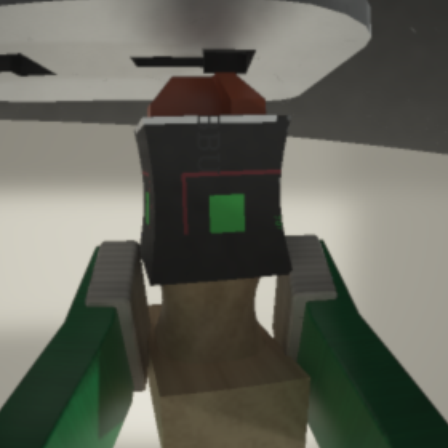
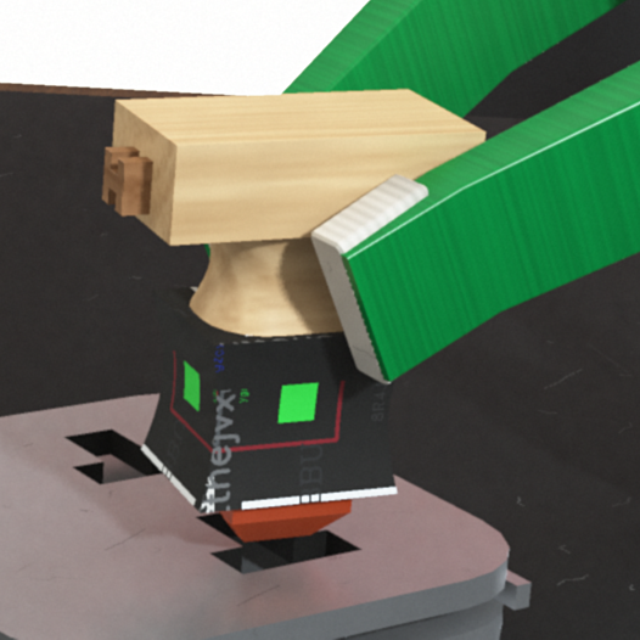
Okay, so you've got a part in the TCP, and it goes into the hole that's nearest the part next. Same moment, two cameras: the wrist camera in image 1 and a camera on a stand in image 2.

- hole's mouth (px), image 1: (191, 62)
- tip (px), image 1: (199, 77)
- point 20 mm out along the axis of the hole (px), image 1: (189, 163)
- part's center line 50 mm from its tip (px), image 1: (207, 323)
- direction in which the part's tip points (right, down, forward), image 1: [-0.03, -0.99, -0.11]
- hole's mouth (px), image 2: (260, 536)
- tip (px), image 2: (262, 523)
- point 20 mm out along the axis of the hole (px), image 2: (268, 419)
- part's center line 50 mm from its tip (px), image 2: (289, 227)
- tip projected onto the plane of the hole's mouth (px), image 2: (261, 540)
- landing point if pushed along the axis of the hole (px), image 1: (199, 63)
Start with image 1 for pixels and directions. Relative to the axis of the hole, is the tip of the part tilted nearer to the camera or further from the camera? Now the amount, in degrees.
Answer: nearer, 1°
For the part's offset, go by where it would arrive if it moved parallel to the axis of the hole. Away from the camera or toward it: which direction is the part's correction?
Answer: Toward the camera.
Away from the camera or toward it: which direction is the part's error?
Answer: Away from the camera.
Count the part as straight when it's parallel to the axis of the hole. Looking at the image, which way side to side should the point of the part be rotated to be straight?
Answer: Right
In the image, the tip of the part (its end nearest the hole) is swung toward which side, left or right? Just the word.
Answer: left
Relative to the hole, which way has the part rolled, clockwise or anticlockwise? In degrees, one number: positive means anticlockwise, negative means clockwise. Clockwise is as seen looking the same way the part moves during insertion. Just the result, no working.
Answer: -11
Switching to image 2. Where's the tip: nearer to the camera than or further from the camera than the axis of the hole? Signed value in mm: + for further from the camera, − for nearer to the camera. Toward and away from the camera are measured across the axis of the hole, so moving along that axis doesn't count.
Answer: -1.8
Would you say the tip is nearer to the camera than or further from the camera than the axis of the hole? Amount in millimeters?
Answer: nearer, 1.8 mm
